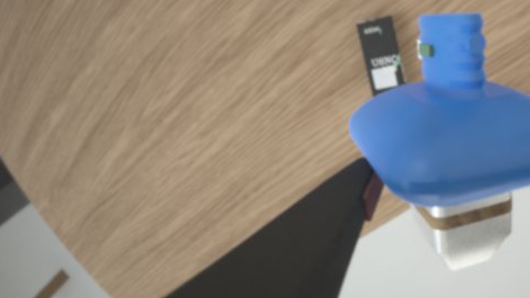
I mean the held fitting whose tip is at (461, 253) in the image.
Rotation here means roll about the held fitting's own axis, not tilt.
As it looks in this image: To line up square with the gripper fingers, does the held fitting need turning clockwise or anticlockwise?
Clockwise

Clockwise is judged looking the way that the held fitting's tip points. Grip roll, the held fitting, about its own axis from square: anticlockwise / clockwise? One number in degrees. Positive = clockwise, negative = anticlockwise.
-24

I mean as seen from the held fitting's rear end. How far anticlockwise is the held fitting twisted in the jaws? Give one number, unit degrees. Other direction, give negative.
24

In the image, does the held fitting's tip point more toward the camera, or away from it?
Away
